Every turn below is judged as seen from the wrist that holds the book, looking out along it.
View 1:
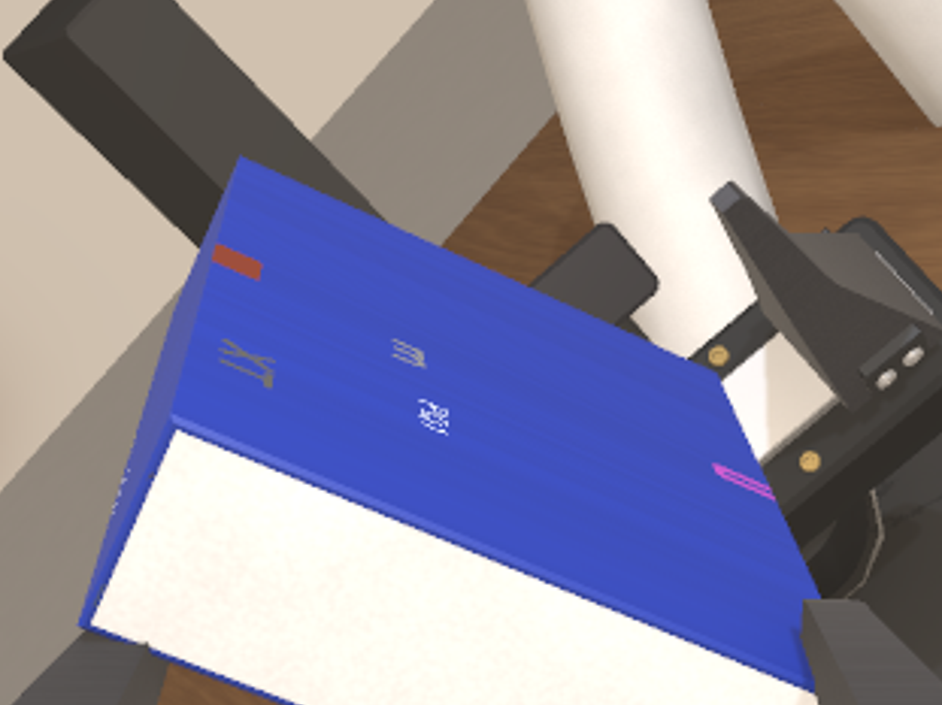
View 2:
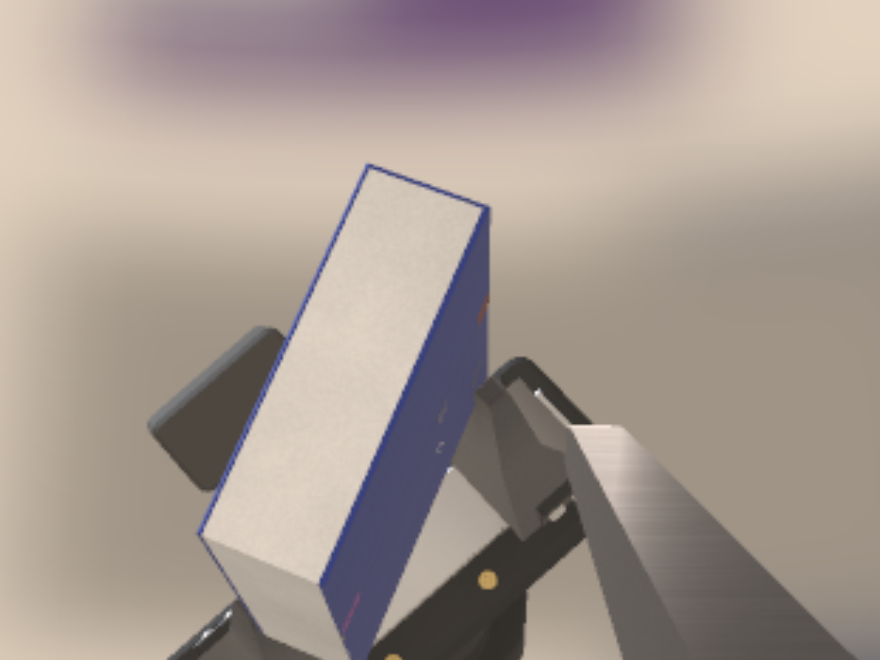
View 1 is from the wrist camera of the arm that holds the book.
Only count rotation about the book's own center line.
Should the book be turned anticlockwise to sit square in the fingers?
Yes

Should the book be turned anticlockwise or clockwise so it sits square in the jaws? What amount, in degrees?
Anticlockwise, 26 degrees
